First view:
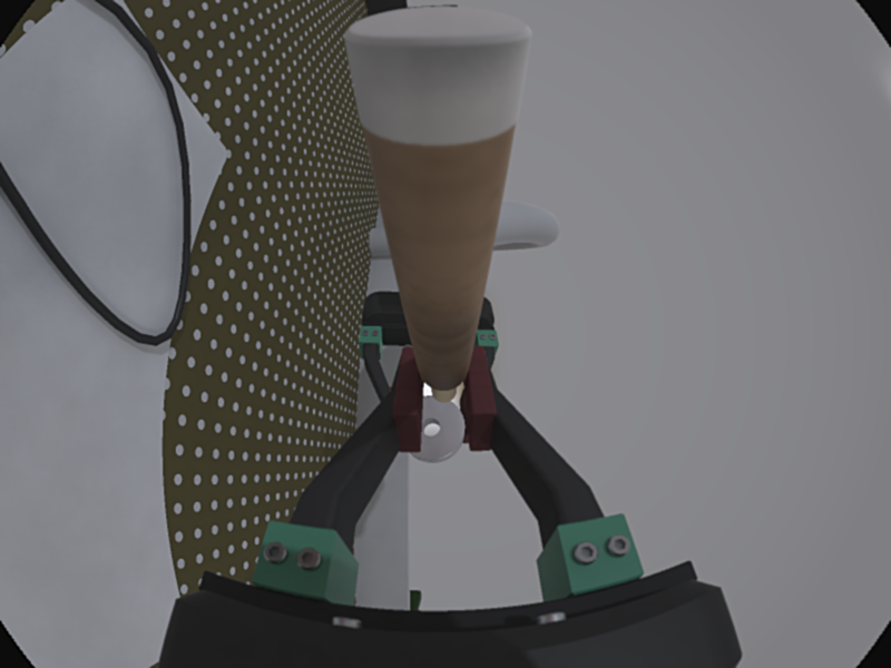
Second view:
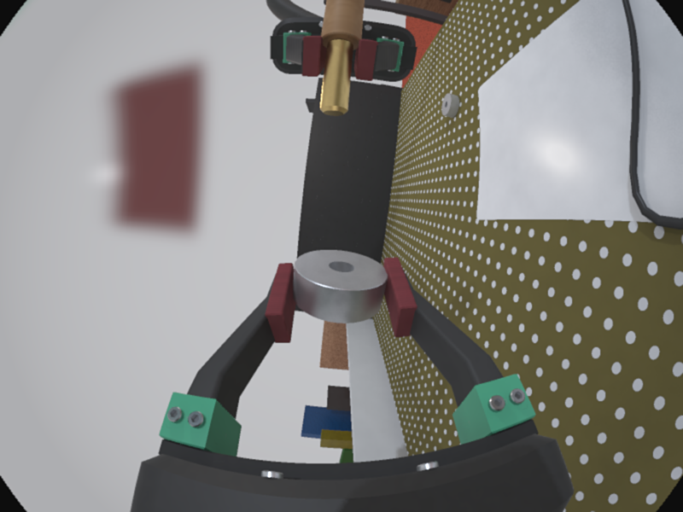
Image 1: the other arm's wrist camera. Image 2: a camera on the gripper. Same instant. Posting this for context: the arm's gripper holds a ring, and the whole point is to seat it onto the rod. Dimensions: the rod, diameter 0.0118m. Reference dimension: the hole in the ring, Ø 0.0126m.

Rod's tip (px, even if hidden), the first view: (443, 391)
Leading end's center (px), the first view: (430, 426)
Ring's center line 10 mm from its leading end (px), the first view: (432, 430)
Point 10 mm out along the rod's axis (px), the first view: (444, 396)
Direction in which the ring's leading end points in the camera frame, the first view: [-0.05, -0.49, -0.87]
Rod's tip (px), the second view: (333, 113)
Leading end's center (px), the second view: (341, 266)
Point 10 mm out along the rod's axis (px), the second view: (331, 135)
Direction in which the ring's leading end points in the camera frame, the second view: [0.13, -0.92, -0.36]
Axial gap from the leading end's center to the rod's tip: 69.8 mm
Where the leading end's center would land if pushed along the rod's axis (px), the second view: (354, 119)
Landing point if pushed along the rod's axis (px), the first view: (424, 406)
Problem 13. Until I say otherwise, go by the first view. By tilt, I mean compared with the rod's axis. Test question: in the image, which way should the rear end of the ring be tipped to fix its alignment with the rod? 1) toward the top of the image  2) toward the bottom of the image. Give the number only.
1
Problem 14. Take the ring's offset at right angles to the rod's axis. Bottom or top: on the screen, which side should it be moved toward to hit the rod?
top
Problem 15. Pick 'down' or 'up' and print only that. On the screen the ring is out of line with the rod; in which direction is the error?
down
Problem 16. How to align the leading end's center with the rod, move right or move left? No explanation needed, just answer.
Right
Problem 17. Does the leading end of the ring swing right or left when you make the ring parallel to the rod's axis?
Right
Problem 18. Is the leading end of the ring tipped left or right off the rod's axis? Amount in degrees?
3° left
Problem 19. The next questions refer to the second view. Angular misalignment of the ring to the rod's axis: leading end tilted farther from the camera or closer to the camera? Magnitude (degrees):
5° closer
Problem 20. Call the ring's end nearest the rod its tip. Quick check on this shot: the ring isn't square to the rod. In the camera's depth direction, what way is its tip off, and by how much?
Toward the camera, 5°
